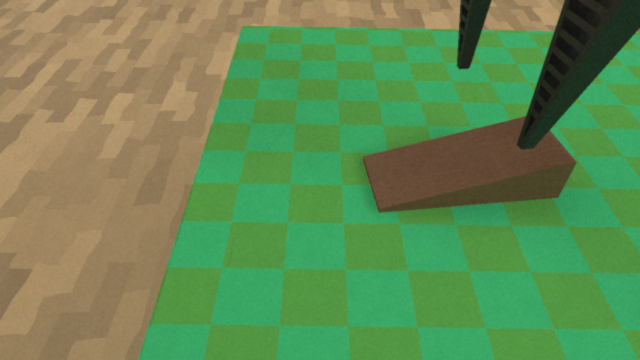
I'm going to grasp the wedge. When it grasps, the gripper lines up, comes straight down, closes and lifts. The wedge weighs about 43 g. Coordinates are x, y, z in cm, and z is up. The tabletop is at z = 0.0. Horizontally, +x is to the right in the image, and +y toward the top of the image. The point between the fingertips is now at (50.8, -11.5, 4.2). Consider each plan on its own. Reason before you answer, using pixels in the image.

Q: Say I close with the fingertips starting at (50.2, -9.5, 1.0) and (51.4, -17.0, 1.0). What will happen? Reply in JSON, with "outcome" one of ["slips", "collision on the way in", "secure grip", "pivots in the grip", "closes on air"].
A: Open fingertips: (459, 126) and (515, 212)
Their height above the table: 1.0 cm
Way in: clear.
The fingers overlap it by 1.0 cm from their tips.
Width at the pads: 4.4 cm
Once gripped, the pads press on it head-on.
Weight: about 43 g
Center of mass: (482, 164), 0.1 cm horizontally from the middle of where it's gripped
The pads can hold that.
Answer: {"outcome": "secure grip"}

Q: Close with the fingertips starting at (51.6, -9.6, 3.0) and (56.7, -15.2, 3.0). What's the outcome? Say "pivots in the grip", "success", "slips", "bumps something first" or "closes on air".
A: Open fingertips: (489, 101) and (617, 162)
Their height above the table: 3.0 cm
Way in: clear.
Between the pads: nothing. They close 0.3 cm short of it.
Answer: closes on air

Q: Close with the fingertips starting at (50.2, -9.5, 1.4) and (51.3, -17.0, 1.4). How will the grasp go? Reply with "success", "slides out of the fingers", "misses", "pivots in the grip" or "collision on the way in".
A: Open fingertips: (460, 121) and (516, 206)
Their height above the table: 1.4 cm
Way in: clear.
The fingers overlap it by 0.5 cm from their tips.
Width at the pads: 4.4 cm
Once gripped, the pads press on it head-on.
Weight: about 43 g
Center of mass: (482, 164), 0.1 cm horizontally from the middle of where it's gripped
The pads can hold that.
Answer: success
